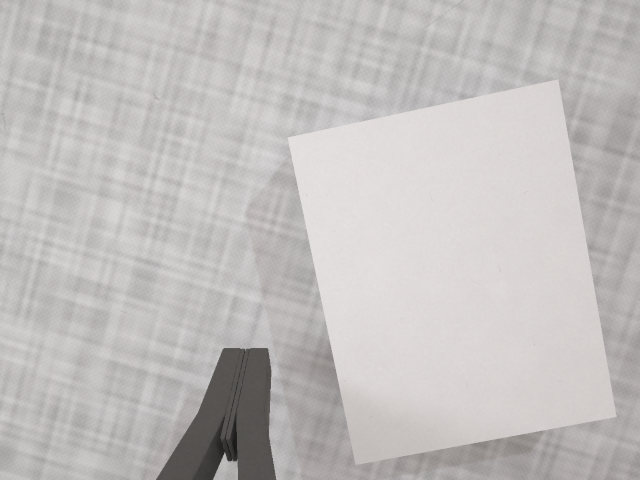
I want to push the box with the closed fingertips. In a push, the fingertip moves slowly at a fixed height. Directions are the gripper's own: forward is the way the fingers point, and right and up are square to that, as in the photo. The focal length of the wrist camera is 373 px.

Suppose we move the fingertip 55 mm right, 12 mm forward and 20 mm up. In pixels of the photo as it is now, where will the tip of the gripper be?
(406, 291)

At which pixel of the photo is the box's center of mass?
(443, 274)

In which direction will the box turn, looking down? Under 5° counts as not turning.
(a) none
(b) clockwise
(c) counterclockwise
a
